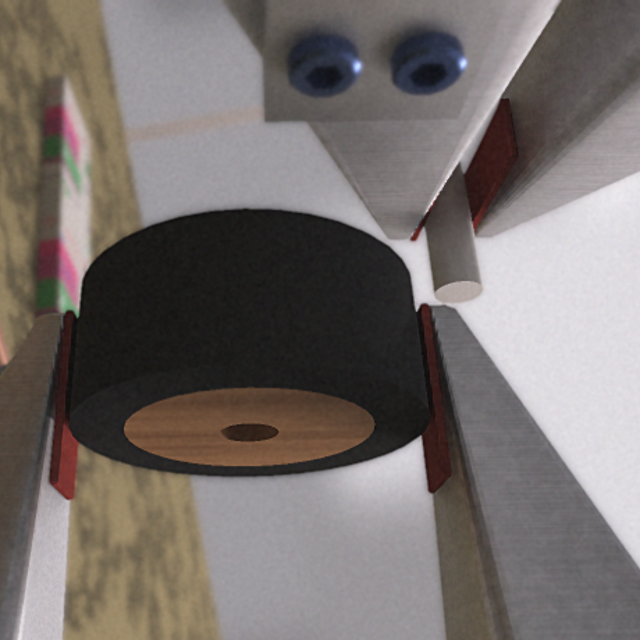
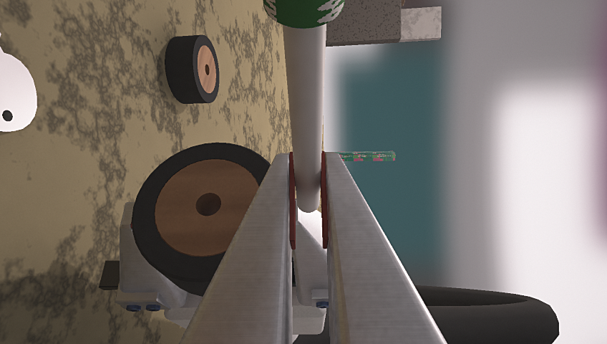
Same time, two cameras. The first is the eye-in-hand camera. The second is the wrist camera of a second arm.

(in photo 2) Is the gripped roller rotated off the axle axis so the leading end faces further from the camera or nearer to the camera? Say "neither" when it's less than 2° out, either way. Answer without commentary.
neither
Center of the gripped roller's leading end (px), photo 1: [246, 298]
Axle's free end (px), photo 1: [458, 293]
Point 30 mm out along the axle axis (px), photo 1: [492, 508]
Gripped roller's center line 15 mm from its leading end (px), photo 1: [248, 399]
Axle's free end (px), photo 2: [308, 202]
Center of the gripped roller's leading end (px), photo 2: [208, 204]
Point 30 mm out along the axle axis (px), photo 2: [308, 238]
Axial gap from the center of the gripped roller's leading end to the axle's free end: 0.2 mm
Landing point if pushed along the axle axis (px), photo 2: [208, 204]
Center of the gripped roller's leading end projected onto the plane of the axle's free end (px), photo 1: [246, 297]
